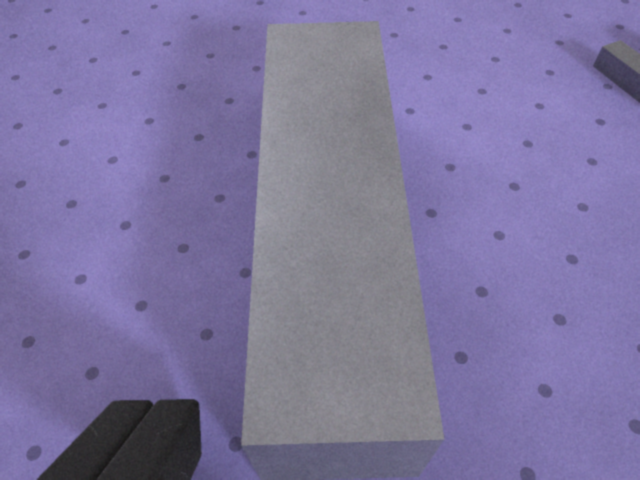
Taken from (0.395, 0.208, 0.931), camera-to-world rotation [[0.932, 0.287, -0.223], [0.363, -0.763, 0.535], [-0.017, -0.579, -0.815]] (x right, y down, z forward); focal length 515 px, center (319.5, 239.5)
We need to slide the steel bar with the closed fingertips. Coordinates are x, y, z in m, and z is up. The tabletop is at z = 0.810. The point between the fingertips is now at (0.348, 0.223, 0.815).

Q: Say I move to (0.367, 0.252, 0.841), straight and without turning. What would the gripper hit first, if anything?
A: The steel bar
